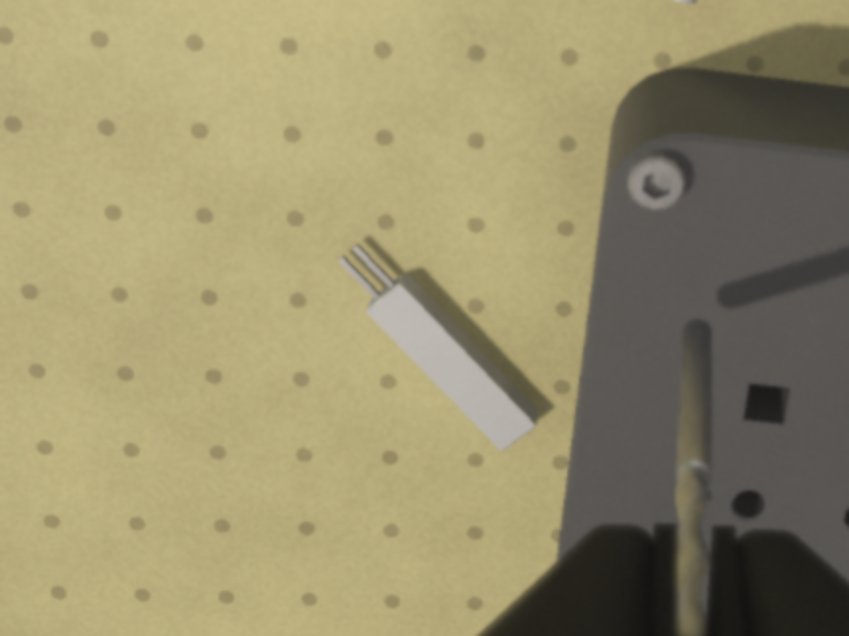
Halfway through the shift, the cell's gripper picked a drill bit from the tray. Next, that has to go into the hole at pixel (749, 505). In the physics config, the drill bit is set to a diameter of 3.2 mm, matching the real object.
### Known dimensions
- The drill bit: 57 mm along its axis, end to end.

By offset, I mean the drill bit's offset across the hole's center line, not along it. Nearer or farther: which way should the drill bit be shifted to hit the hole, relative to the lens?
Farther
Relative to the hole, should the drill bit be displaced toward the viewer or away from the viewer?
Away from the viewer
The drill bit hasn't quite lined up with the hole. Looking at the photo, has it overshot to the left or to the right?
It has overshot to the left.
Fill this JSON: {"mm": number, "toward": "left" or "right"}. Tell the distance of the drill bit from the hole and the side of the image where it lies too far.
{"mm": 4, "toward": "left"}
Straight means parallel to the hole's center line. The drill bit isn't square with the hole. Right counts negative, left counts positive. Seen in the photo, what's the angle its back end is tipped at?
2°
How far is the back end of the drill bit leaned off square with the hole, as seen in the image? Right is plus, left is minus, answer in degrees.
-2°
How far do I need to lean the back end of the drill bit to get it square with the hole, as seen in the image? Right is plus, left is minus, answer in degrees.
2°
